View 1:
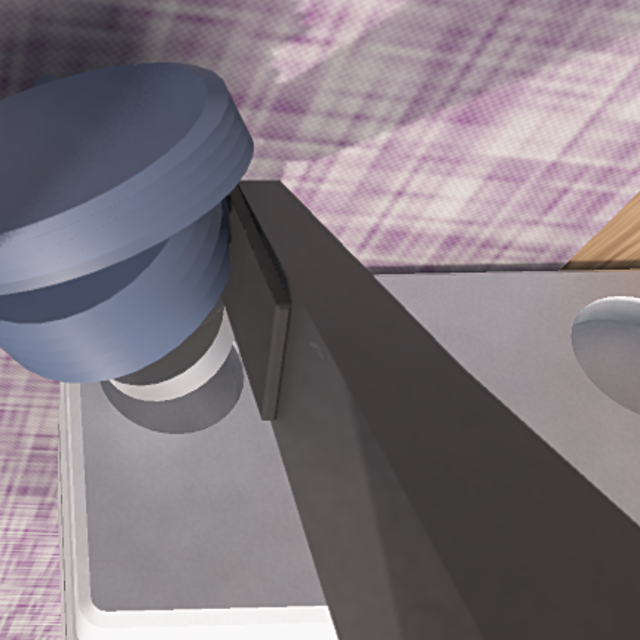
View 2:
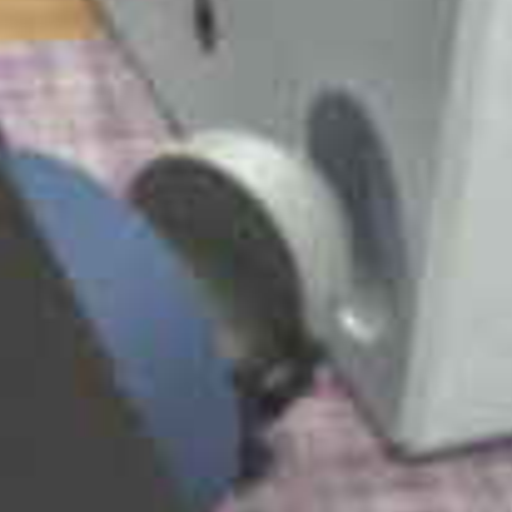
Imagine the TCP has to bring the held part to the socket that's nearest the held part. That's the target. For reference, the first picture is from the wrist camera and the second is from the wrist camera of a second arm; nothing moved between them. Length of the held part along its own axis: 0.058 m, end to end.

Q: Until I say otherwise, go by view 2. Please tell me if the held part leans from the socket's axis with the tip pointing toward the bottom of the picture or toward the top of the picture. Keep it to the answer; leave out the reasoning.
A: up
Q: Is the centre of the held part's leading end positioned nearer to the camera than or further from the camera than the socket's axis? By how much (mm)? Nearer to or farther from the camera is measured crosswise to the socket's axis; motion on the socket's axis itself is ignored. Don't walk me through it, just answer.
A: 0 mm
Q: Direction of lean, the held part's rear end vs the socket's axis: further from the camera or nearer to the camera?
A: nearer
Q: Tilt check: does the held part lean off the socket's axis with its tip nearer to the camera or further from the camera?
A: further
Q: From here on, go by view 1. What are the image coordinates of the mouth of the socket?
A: (170, 366)
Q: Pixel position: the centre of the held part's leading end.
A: (175, 346)
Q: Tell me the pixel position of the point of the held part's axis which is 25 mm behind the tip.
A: (119, 277)
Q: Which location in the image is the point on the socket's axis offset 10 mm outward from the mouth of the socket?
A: (176, 338)
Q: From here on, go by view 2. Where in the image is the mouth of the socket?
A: (349, 215)
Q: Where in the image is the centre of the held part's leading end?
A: (281, 225)
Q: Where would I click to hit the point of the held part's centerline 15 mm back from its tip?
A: (186, 283)
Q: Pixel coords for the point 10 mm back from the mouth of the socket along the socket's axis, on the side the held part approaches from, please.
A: (263, 231)
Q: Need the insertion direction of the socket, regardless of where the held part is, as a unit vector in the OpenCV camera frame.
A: [0.96, -0.20, 0.22]
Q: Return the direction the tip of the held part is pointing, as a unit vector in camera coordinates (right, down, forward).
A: [0.72, -0.45, 0.53]
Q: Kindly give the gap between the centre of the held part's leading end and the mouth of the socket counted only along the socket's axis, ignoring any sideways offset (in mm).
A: 8 mm
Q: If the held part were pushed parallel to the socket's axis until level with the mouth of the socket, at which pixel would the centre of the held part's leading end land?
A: (349, 213)
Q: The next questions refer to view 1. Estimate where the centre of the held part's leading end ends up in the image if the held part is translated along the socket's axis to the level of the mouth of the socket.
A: (170, 368)
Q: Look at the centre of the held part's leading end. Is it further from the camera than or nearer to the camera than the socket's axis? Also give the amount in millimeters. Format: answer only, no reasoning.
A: 0 mm
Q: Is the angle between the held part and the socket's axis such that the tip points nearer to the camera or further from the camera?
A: further
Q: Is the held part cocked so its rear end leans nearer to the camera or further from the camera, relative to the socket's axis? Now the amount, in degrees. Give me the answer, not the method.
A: nearer, 8.4°
